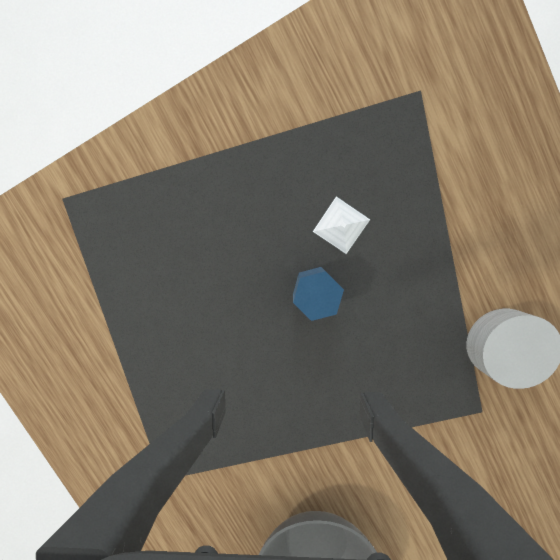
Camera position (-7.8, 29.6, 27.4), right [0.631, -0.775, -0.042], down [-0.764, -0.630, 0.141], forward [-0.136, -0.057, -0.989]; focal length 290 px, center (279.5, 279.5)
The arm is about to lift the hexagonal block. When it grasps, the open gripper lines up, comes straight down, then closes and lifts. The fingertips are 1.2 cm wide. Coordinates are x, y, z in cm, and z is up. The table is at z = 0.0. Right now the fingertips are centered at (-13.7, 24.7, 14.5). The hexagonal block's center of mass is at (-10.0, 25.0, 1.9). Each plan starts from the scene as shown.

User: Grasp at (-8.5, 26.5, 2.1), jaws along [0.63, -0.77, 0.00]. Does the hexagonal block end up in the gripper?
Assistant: No

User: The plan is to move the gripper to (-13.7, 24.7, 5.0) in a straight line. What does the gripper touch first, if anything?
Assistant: Nothing

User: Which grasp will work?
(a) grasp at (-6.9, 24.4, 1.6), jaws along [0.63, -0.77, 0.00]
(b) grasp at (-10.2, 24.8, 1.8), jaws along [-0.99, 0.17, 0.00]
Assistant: (b)

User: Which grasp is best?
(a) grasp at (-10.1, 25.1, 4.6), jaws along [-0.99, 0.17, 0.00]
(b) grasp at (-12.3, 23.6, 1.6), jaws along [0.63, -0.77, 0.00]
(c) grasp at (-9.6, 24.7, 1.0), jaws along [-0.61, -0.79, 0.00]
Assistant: (c)

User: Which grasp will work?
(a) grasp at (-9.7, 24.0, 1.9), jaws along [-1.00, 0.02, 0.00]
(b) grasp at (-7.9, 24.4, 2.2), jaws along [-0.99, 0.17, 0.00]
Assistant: (a)

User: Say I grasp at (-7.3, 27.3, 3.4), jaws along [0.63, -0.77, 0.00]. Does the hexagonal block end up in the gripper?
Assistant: No

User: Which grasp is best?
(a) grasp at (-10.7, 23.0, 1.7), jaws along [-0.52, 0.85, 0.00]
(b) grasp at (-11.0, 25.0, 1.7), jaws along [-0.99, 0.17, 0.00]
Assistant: (b)

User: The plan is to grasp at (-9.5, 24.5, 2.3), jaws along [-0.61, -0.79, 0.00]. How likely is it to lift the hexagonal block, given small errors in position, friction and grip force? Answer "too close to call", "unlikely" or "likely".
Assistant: likely
